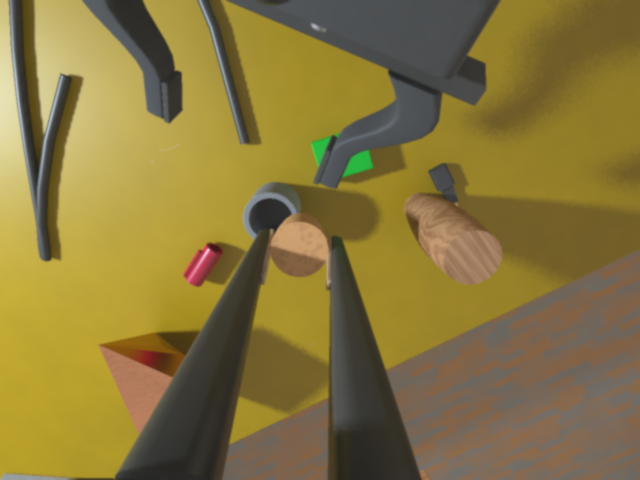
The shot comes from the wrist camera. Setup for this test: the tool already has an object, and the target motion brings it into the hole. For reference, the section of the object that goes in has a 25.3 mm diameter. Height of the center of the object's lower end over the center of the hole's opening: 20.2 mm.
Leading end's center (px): (301, 232)
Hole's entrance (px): (270, 219)
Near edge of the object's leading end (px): (306, 213)
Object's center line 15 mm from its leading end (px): (300, 240)
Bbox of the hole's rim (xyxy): [248, 198, 292, 240]
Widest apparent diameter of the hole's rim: 44 px
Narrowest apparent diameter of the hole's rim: 42 px
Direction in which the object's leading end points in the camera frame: [0.00, -0.26, 0.97]
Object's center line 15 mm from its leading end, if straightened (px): (300, 242)
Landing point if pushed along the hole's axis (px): (302, 222)

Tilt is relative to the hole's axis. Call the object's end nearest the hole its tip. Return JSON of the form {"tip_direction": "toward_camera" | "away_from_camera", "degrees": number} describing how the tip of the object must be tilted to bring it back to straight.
{"tip_direction": "toward_camera", "degrees": 3}

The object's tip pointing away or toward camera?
away
